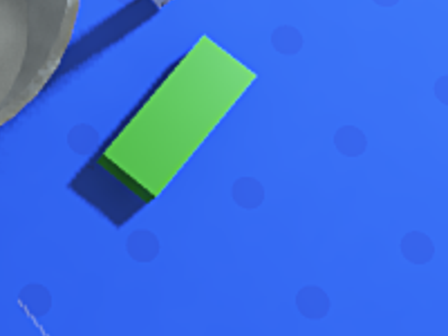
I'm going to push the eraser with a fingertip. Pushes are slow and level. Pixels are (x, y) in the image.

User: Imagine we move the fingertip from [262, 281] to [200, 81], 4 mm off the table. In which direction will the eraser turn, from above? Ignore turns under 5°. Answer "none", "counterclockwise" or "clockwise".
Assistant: counterclockwise
